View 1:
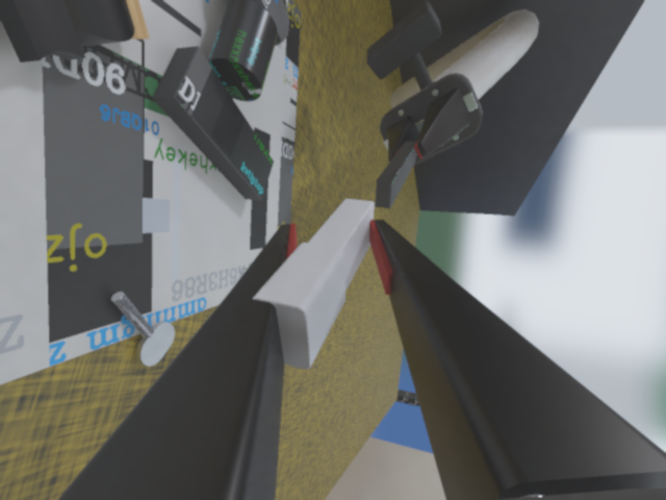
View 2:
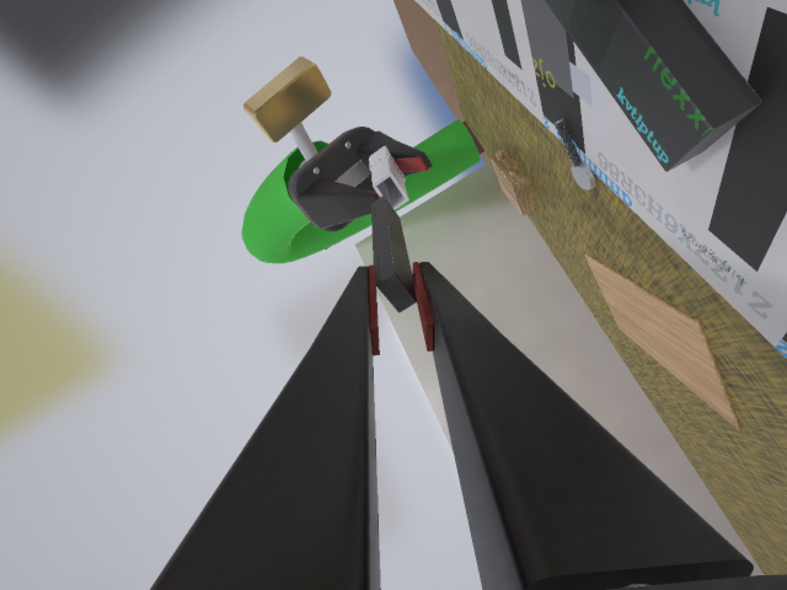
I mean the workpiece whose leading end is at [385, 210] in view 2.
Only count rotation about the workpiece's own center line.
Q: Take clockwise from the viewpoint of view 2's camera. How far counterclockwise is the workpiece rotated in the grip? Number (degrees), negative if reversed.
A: 32
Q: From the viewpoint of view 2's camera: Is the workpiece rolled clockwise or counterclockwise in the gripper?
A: counterclockwise
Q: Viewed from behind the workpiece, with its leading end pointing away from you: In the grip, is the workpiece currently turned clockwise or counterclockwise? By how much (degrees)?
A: 32 degrees counterclockwise
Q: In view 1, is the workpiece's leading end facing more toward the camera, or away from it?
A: toward
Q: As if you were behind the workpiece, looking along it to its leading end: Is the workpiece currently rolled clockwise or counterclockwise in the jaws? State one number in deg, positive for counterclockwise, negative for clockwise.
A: 32
